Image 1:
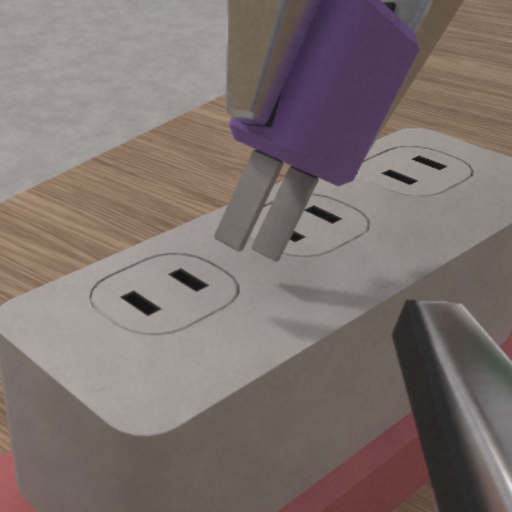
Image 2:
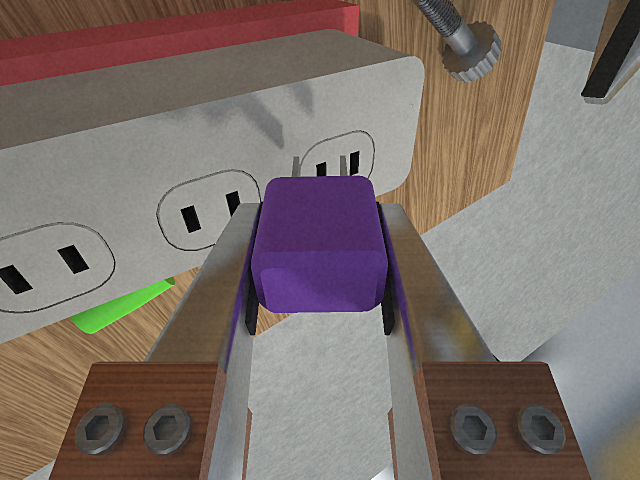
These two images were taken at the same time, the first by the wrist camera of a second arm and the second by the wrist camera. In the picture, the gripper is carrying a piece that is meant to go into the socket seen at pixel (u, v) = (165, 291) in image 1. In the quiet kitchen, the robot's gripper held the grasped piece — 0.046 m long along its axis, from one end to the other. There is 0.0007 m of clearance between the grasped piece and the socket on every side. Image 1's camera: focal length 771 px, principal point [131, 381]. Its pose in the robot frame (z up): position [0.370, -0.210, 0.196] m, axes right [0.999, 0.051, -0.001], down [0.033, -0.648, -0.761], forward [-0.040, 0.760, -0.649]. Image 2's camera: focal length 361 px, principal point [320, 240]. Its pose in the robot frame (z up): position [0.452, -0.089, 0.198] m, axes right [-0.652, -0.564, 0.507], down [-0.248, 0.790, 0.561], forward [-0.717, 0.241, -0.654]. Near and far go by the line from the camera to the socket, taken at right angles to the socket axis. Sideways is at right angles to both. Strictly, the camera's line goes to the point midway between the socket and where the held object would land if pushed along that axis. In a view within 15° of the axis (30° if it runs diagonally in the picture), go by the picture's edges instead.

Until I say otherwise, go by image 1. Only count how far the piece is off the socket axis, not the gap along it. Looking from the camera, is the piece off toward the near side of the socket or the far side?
Far side
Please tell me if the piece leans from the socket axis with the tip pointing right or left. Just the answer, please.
Left
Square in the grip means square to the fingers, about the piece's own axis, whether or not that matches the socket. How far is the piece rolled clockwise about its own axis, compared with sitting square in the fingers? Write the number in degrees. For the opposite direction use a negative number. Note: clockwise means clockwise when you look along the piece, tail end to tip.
-1
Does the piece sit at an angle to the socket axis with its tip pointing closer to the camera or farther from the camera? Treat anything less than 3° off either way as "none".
Closer
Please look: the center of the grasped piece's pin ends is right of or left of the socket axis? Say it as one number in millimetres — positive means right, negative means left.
15.1
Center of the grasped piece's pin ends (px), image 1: [246, 250]
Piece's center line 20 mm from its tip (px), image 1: [294, 149]
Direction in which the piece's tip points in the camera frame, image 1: [-0.39, 0.87, 0.31]
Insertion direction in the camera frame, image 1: [0.00, 0.76, 0.65]
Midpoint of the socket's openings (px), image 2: [338, 169]
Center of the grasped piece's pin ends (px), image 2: [319, 165]
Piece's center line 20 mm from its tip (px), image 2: [319, 207]
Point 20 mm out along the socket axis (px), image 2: [375, 198]
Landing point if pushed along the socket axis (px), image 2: [304, 152]
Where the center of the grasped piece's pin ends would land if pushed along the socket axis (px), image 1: [241, 290]
